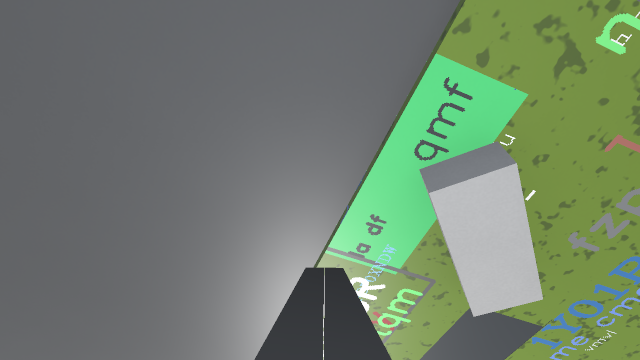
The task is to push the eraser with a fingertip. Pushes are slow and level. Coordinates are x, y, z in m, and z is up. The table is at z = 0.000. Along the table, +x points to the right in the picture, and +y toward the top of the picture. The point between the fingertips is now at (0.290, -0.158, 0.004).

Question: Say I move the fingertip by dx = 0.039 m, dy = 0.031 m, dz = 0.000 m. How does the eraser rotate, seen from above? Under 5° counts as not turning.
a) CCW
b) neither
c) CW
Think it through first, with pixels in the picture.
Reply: The push goes from (324, 280) to (466, 204).
In the picture, it goes mostly right.
The center of mass is at (484, 237).
The push's line passes above the center of mass.
Pushing right, above the center of mass, turns it clockwise.
Answer: c

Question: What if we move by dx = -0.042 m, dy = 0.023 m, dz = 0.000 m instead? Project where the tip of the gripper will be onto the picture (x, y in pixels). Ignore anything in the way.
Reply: (179, 224)
